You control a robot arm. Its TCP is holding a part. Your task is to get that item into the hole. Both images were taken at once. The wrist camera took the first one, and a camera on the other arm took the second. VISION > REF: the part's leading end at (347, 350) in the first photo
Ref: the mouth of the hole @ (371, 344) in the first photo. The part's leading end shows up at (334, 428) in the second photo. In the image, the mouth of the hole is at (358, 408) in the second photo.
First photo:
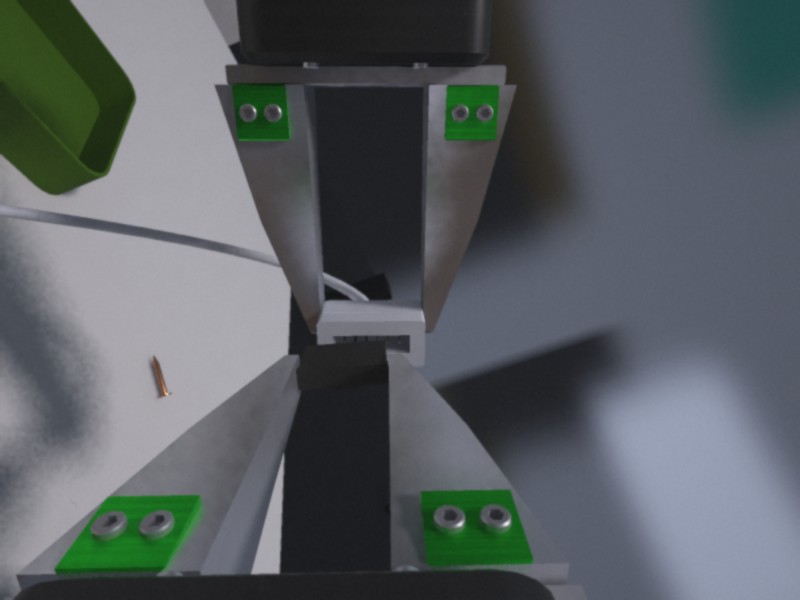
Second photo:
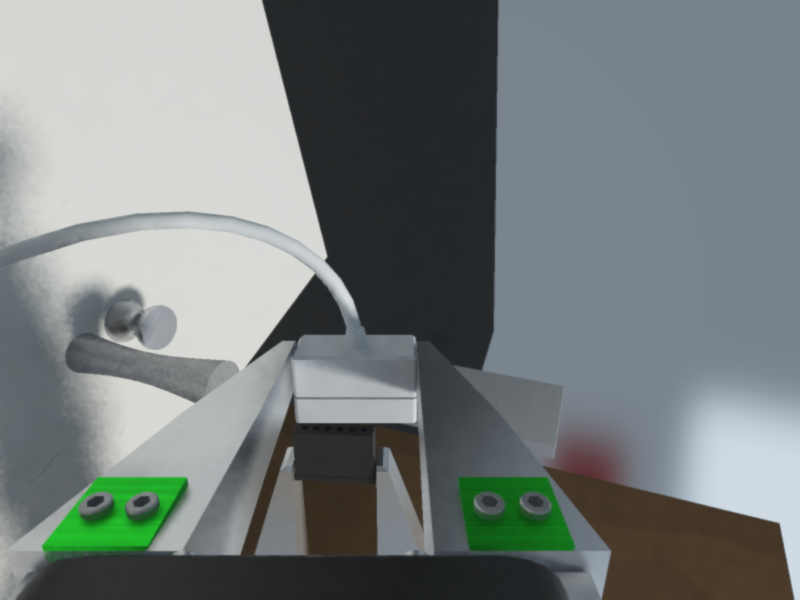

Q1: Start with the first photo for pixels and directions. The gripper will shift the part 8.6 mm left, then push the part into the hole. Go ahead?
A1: Not yet. That move goes the wrong way. Twist the part 4 deg clockwise, as seen from its back end. Move the part 8.6 mm right. Then slide it straight in.

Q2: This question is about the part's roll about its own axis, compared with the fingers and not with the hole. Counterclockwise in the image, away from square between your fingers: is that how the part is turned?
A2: Yes

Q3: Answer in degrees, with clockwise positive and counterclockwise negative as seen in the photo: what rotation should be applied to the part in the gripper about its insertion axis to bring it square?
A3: +4°

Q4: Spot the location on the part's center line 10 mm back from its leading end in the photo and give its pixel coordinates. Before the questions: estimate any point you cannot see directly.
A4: (345, 363)

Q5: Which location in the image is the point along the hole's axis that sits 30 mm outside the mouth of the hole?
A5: (369, 383)

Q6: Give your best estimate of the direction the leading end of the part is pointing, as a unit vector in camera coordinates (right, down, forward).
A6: [-0.03, -0.33, 0.94]

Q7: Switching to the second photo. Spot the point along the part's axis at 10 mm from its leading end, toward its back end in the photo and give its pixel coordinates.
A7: (335, 452)

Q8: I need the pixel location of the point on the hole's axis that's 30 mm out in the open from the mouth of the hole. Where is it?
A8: (360, 479)

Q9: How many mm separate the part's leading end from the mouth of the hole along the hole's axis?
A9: 7.7 mm

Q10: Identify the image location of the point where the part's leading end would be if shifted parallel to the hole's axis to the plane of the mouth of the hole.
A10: (333, 409)

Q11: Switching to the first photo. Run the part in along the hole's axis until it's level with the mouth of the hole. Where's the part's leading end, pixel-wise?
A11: (348, 342)
